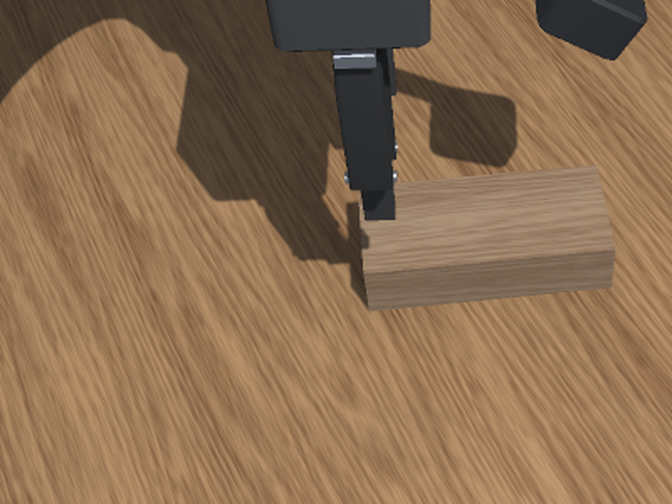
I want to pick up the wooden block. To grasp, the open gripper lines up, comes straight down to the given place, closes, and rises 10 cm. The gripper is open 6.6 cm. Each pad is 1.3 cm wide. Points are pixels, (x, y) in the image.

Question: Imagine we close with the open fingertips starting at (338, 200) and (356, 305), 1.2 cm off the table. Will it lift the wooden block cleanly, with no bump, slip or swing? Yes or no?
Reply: No
